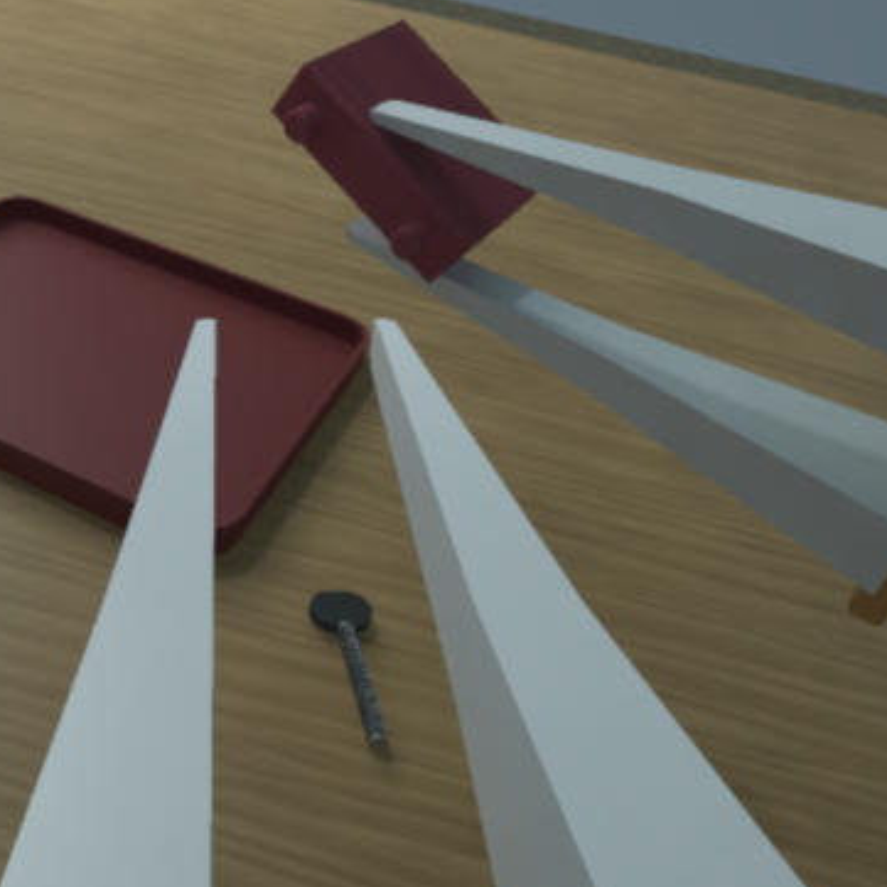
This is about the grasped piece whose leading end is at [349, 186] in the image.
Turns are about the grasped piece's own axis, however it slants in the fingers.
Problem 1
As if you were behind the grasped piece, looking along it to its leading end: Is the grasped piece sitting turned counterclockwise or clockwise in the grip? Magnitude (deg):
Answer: 27° counterclockwise
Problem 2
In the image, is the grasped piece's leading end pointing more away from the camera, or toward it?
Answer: toward
